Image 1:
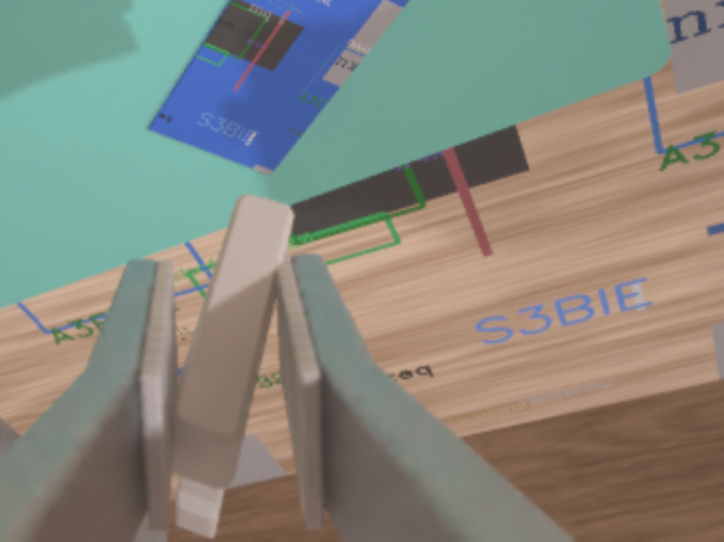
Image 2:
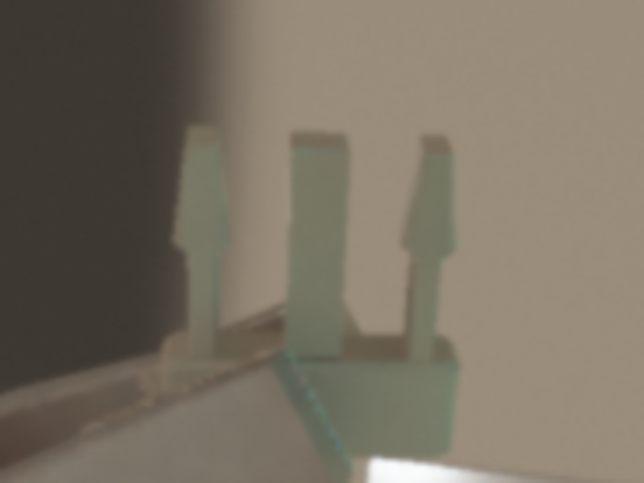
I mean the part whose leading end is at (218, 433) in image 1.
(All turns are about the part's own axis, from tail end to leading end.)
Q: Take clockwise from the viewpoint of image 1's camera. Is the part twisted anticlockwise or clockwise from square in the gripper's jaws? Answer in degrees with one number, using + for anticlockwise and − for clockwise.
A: -17

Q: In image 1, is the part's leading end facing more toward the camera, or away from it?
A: Away

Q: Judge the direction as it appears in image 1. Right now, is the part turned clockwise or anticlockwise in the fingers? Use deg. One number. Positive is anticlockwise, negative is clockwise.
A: -17
